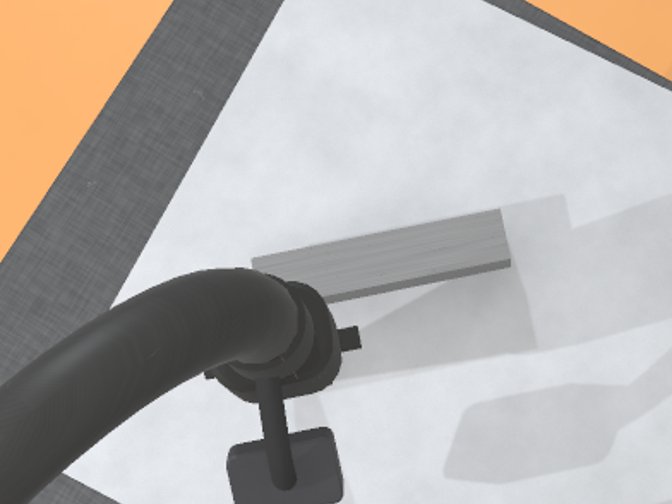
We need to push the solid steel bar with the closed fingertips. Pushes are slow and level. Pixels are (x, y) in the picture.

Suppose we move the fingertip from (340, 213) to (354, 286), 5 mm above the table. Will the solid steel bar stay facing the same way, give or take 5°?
No.
